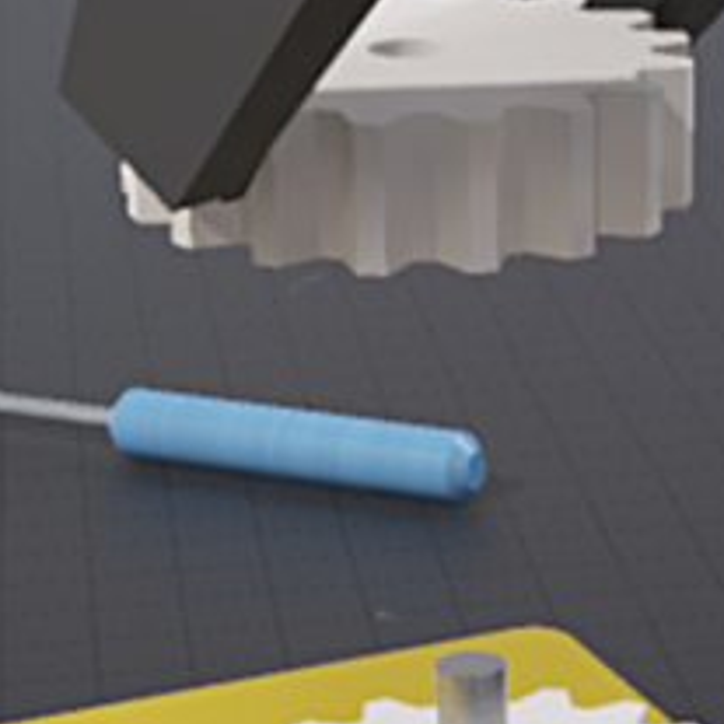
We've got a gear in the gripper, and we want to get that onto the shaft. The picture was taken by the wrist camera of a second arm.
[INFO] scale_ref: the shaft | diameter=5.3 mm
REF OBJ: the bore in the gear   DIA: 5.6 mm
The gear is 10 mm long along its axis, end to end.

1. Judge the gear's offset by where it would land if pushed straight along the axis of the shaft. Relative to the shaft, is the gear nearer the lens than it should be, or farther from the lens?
Farther
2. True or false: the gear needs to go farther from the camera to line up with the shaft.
False
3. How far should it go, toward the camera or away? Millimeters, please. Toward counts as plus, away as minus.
+2 mm
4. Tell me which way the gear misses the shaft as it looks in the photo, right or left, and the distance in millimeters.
Left, 2 millimeters
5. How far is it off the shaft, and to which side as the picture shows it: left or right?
2 mm to the left
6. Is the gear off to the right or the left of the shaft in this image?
The left
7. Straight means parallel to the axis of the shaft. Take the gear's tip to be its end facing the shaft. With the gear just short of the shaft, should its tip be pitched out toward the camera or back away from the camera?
Out toward the camera
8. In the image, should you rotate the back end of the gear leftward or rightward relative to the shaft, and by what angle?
Leftward, 2°
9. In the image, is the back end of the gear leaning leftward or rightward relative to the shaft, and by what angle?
Rightward, 2°
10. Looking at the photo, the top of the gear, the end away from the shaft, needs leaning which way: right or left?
left
